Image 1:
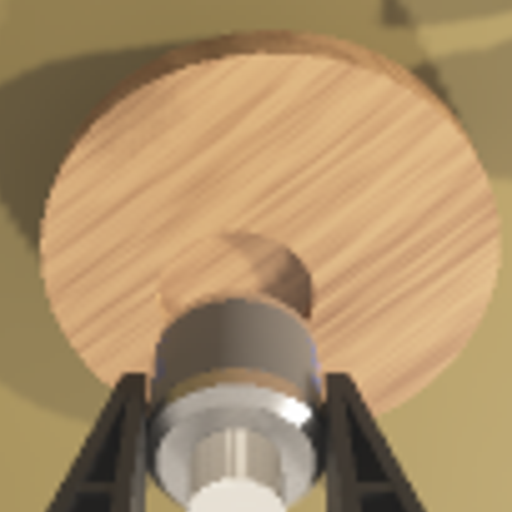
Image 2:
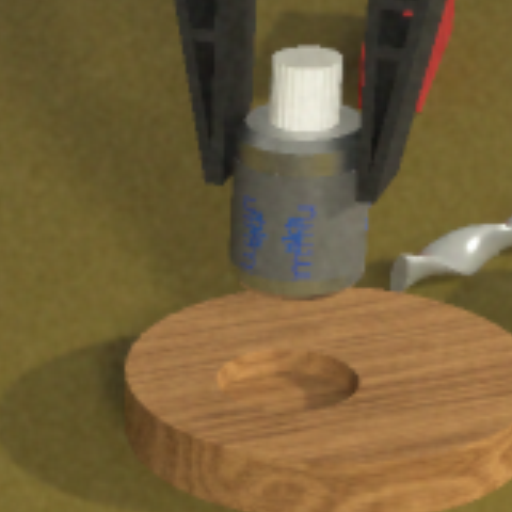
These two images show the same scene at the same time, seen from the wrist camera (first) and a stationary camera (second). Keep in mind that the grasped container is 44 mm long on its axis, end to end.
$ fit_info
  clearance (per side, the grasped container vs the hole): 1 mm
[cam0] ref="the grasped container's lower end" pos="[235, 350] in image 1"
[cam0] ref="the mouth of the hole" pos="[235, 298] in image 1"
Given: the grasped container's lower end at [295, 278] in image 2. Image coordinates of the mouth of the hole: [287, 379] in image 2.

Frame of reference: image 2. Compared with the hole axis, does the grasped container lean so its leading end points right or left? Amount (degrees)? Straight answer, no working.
0°
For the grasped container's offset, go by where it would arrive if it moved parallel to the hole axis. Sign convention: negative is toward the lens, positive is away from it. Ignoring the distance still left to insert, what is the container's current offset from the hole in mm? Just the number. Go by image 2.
1.6
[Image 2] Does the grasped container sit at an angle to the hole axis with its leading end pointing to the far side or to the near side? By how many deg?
0°
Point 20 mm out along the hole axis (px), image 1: [235, 356]
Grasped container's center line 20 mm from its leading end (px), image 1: [235, 417]
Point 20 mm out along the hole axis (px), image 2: [292, 286]
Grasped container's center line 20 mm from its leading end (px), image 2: [300, 180]
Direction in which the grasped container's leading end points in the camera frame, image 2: [0.06, 0.86, 0.51]
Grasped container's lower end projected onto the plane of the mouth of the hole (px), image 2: [290, 376]
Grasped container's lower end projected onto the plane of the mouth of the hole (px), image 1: [235, 290]
